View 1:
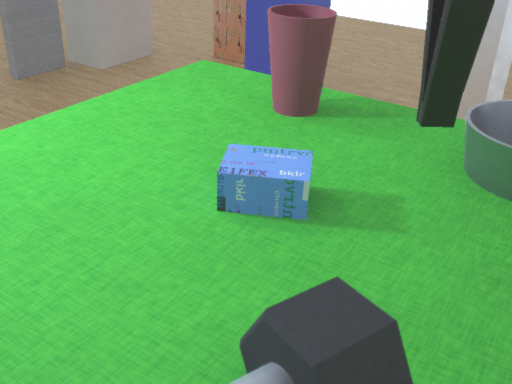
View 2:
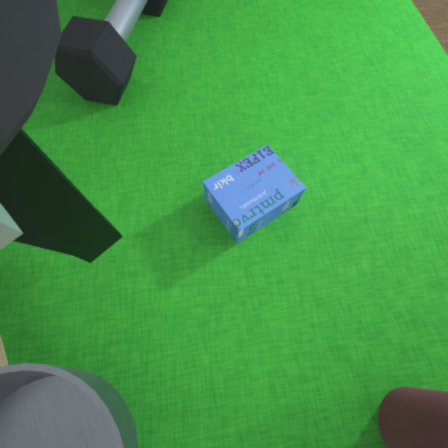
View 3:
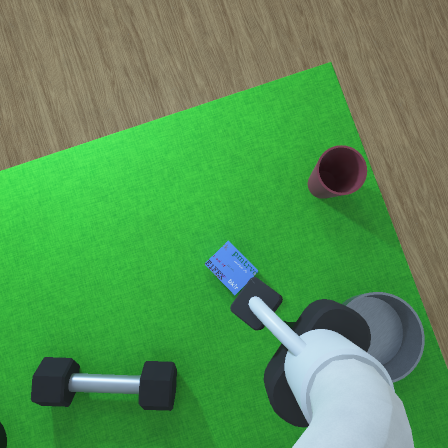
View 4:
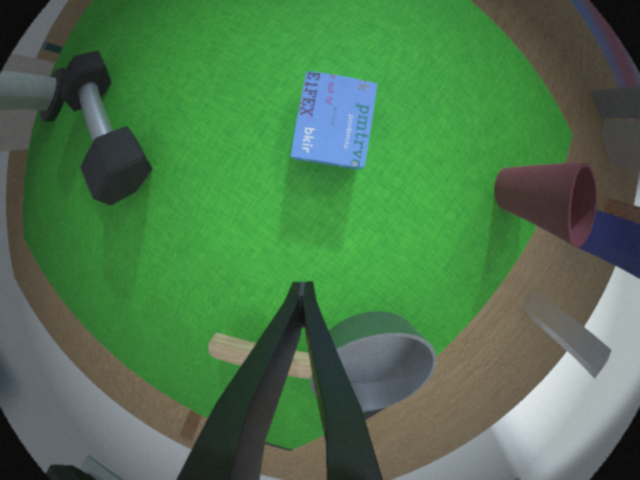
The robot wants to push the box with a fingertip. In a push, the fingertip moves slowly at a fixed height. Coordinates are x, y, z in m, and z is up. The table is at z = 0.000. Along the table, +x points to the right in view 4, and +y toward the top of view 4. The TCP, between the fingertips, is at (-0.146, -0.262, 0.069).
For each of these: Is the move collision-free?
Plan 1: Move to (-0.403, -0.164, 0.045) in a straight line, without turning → No.
